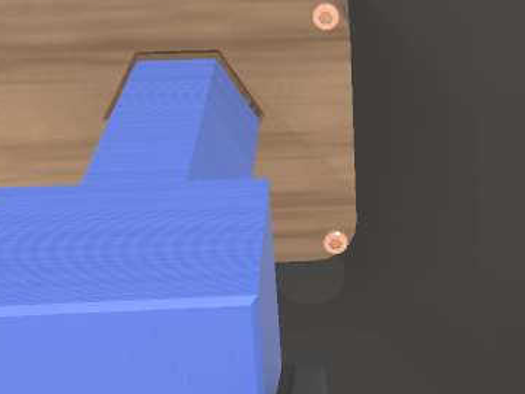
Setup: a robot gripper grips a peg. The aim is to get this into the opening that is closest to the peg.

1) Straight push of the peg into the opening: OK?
Yes. It's lined up and straight, so push it straight in.
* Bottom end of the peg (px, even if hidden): (183, 121)
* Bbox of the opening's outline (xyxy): [110, 54, 256, 178]
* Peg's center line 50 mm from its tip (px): (158, 210)
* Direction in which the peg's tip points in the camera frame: [-0.09, -0.43, 0.90]
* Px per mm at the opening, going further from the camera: 3.9
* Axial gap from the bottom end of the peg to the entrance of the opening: 2.3 mm
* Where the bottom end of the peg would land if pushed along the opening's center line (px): (184, 117)
